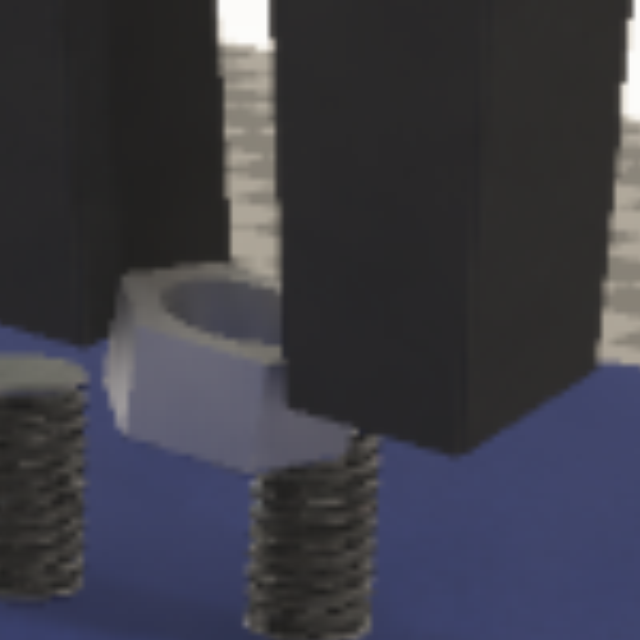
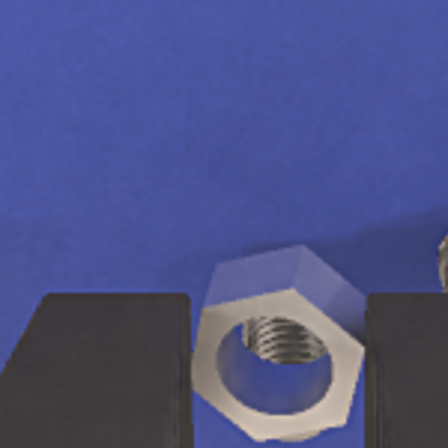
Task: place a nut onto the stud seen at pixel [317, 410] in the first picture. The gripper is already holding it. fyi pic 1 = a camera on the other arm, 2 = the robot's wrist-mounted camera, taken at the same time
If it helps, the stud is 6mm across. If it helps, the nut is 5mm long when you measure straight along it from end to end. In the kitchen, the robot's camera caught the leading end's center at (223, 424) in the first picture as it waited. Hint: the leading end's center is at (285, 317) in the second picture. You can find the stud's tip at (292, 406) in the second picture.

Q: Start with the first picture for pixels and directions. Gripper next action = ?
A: Tilt the nut's back end 7 degrees left and 6 degrees farther from the camera, pivoting on its leading end. Shift the nut 4 mm right and 6 mm farther from the camera. Then push it straight on.
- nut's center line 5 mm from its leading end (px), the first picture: (241, 313)
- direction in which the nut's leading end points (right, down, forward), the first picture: [-0.18, 0.83, 0.53]
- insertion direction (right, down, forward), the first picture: [-0.05, 0.89, 0.44]
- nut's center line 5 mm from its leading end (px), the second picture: (274, 365)
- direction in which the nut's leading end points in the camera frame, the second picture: [0.16, -0.38, 0.91]
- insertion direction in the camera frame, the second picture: [-0.01, -0.39, 0.92]
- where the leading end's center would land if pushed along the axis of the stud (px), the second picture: (285, 308)
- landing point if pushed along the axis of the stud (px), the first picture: (222, 446)
